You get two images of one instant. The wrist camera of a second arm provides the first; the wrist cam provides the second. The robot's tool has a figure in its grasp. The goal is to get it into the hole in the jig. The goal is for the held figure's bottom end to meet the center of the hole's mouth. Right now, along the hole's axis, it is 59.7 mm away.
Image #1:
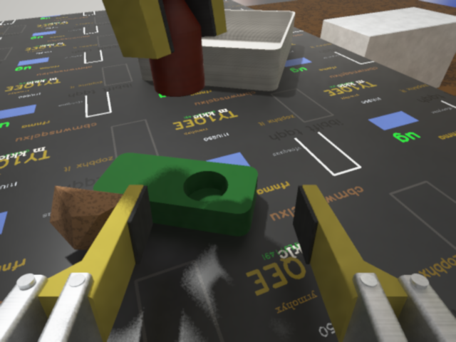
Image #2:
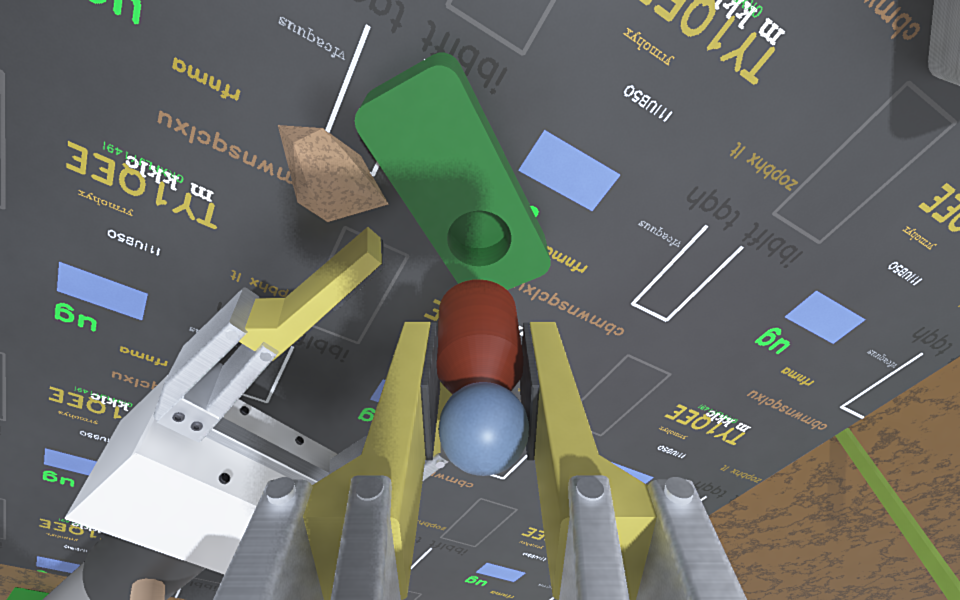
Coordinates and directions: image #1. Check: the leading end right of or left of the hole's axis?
left
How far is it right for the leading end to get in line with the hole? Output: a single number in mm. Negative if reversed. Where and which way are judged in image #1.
8
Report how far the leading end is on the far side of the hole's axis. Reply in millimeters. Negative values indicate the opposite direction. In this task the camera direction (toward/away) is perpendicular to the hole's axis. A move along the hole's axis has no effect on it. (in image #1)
7
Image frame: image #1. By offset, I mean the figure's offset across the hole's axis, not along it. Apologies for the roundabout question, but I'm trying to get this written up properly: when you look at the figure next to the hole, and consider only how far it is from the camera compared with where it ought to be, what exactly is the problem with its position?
It's too far from the camera
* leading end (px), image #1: (180, 87)
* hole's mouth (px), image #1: (205, 185)
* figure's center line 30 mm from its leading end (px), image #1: (170, 17)
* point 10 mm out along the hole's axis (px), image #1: (204, 172)
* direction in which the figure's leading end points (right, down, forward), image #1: [0.04, 0.79, 0.62]
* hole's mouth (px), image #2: (479, 239)
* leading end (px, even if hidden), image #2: (477, 310)
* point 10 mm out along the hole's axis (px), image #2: (479, 252)
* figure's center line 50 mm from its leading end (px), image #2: (484, 439)
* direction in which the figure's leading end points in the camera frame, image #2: [-0.04, -0.59, 0.81]
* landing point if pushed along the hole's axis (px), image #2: (476, 218)
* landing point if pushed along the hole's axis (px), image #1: (192, 179)
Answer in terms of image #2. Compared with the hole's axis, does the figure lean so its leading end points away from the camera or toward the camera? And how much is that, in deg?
away, 1.5 degrees
